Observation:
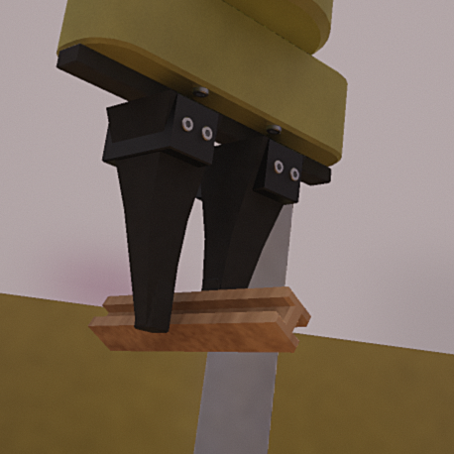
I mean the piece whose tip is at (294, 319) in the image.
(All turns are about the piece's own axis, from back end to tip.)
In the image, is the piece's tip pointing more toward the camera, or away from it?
Toward

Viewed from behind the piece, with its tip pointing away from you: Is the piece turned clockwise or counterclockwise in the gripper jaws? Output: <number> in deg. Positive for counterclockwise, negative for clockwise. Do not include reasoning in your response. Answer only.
29
